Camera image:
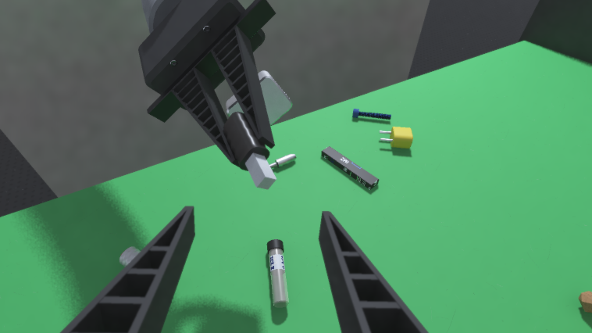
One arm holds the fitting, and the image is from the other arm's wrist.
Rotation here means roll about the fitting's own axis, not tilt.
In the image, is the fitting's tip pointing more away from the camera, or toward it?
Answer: Toward
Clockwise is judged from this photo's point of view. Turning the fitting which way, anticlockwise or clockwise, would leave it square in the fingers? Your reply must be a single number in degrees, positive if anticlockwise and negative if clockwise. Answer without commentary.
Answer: -14
